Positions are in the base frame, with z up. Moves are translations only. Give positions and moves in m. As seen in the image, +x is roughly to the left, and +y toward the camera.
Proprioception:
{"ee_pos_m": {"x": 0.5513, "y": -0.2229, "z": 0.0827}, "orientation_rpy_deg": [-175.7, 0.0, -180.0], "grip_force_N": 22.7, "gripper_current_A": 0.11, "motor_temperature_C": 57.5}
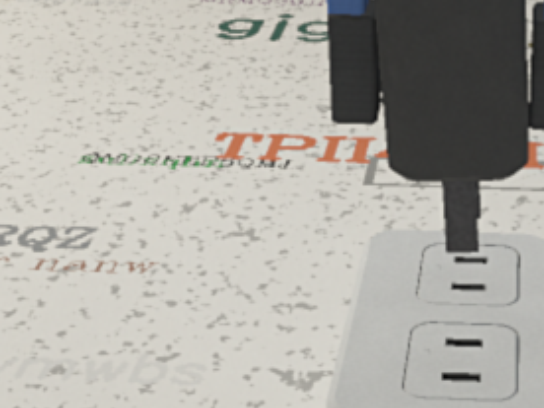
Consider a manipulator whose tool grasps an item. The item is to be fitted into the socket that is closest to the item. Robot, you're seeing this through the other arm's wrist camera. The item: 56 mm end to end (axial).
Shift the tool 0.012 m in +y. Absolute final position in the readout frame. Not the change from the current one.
{"x": 0.5513, "y": -0.2109, "z": 0.0827}
